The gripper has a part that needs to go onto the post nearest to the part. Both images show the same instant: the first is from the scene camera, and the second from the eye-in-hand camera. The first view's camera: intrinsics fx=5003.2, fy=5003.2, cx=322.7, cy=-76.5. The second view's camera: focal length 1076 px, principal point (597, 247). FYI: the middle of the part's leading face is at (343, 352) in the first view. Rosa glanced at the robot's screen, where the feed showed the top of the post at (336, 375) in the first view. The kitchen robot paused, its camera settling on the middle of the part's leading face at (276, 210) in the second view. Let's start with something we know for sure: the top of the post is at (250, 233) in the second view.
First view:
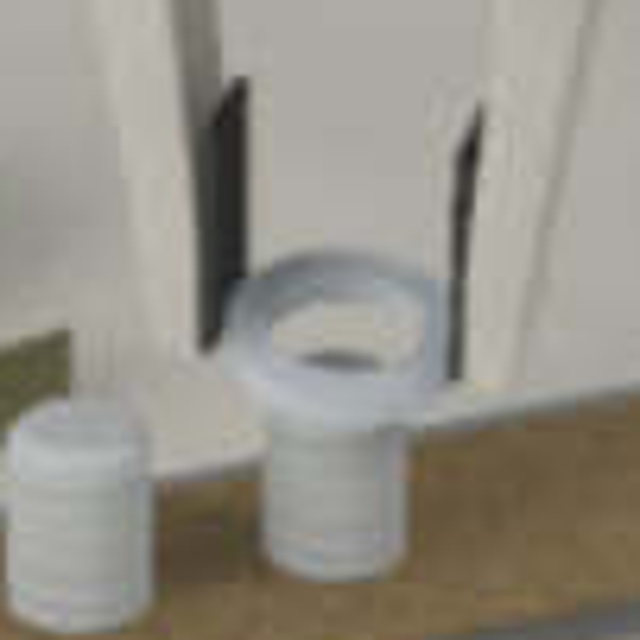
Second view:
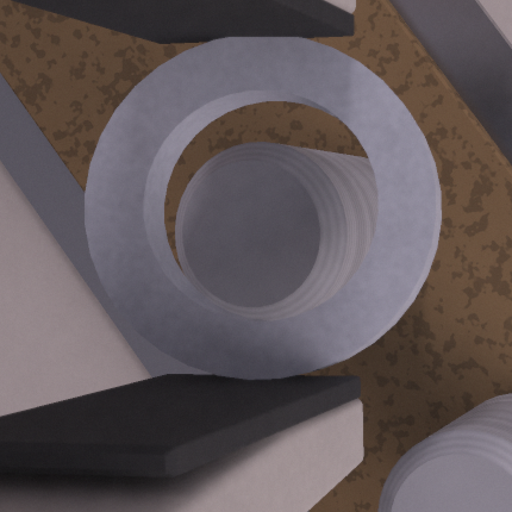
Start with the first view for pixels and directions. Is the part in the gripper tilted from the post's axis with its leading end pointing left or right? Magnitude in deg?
2 degrees left
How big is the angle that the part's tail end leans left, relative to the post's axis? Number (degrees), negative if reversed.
-2
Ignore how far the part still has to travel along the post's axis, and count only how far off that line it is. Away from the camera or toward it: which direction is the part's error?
Toward the camera.
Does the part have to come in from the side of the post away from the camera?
No
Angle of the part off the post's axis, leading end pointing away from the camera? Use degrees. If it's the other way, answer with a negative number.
12
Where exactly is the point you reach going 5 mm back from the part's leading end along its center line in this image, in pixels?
(345, 322)
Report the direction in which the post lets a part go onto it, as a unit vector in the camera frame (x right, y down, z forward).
[-0.01, 0.93, 0.38]
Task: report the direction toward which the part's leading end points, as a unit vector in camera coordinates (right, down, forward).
[-0.04, 0.83, 0.56]
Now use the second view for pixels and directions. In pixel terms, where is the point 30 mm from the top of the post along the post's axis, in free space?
(56, 238)
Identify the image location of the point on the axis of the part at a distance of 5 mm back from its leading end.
(261, 205)
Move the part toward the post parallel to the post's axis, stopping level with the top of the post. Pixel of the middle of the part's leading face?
(305, 210)
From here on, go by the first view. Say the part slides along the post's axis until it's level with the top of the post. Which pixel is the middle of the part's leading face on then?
(343, 397)
